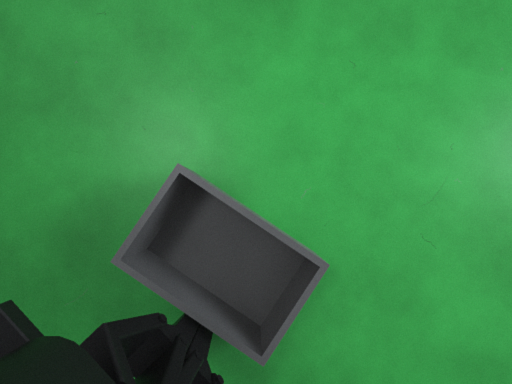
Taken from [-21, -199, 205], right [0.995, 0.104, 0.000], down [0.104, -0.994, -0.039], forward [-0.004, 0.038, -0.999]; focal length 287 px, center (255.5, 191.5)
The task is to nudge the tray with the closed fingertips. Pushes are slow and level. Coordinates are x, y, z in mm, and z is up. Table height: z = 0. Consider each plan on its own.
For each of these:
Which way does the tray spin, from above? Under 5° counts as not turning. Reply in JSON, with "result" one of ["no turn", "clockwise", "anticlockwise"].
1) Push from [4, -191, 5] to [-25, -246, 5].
{"result": "clockwise"}
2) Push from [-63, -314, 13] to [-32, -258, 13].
{"result": "anticlockwise"}
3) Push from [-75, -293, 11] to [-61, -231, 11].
{"result": "clockwise"}
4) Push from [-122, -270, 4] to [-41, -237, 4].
{"result": "clockwise"}
